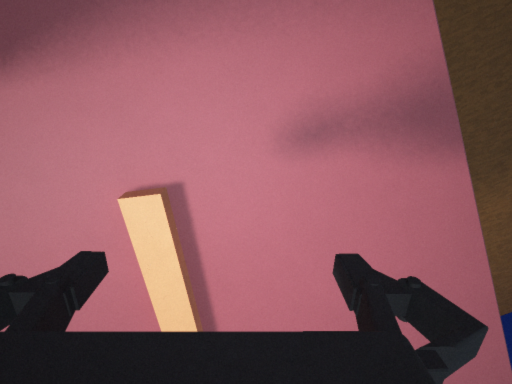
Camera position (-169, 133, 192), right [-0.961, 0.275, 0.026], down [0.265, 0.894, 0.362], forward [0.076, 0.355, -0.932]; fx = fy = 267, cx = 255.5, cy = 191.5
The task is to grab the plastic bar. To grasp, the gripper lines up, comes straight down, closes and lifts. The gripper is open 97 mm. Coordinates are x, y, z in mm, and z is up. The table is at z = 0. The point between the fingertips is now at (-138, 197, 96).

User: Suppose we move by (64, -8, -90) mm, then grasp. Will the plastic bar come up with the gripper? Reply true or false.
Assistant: true

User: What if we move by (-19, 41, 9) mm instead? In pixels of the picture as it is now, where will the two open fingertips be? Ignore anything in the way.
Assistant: (181, 336) and (396, 336)

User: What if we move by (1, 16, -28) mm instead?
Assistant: (145, 253) and (322, 255)

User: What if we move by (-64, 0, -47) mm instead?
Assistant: (251, 183) and (417, 186)

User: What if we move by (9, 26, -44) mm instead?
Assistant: (149, 255) and (305, 257)

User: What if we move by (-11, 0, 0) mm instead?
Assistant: (131, 255) and (358, 257)

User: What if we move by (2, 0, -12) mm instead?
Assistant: (116, 247) and (322, 249)

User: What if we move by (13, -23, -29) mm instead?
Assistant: (91, 196) and (285, 199)
